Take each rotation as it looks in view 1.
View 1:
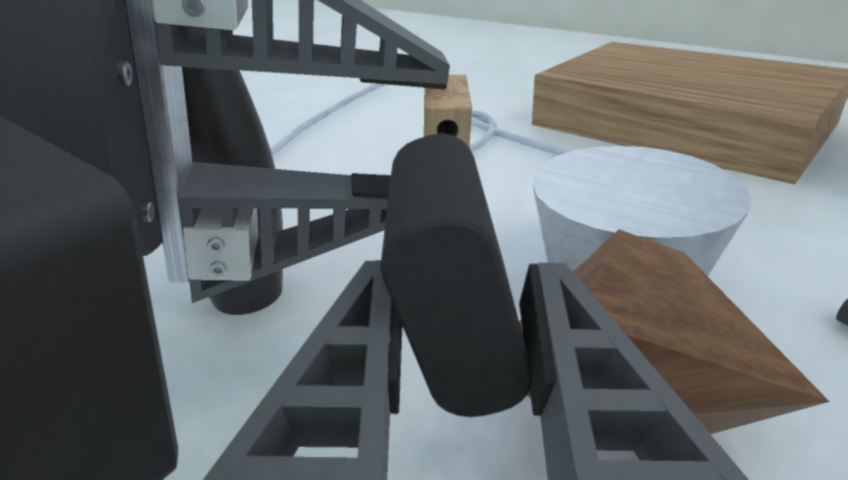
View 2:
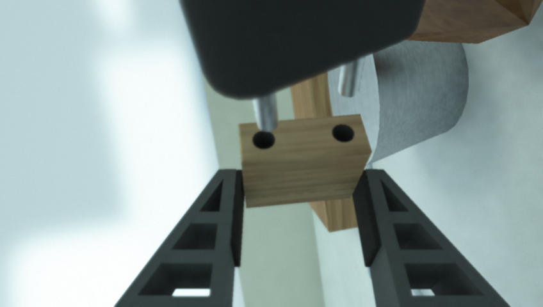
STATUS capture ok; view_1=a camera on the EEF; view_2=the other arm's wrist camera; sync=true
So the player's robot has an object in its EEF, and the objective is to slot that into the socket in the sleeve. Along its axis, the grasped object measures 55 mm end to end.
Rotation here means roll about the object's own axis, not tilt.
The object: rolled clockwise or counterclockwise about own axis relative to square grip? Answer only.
Counterclockwise
